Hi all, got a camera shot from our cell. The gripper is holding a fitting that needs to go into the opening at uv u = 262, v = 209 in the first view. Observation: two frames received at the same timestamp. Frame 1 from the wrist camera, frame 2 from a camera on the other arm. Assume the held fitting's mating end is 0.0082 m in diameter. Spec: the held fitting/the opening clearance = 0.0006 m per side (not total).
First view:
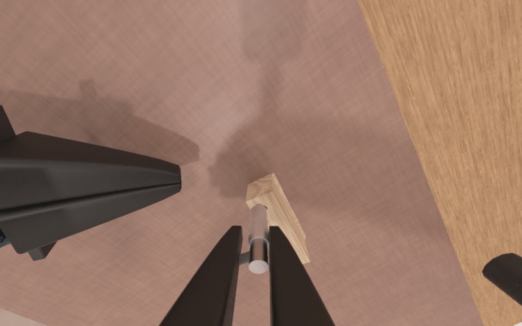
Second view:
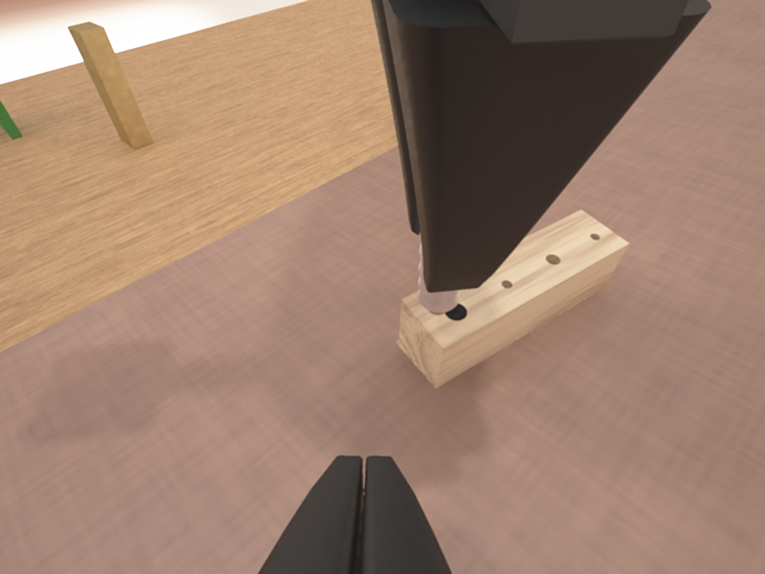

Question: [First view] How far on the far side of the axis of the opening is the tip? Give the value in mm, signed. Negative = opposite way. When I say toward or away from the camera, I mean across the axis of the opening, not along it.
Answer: -9
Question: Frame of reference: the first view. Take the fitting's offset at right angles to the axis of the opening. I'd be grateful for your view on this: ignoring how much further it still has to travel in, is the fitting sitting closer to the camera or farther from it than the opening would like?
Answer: closer
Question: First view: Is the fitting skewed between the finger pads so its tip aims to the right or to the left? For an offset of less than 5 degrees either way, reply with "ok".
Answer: ok
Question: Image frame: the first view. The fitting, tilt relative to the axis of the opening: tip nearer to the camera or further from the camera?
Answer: further
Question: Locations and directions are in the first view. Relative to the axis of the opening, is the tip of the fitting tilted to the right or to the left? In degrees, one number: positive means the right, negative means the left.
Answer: -1
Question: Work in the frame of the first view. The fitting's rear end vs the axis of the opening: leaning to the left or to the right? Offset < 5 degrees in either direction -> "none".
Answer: none
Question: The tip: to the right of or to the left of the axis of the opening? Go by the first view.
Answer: left
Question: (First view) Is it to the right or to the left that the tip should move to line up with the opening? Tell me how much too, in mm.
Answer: 4 mm right
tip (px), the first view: (259, 207)
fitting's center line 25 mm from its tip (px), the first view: (258, 227)
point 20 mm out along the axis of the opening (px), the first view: (262, 224)
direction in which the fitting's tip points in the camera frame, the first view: [-0.01, -0.39, 0.92]
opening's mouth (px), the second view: (455, 311)
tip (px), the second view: (437, 307)
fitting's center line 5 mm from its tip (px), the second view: (438, 298)
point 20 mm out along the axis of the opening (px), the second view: (462, 278)
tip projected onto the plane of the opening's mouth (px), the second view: (435, 320)
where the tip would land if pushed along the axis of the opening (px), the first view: (259, 201)
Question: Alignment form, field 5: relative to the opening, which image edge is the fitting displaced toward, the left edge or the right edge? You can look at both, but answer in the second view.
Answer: Left edge
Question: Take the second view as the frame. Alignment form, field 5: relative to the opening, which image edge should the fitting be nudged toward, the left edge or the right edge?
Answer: Right edge
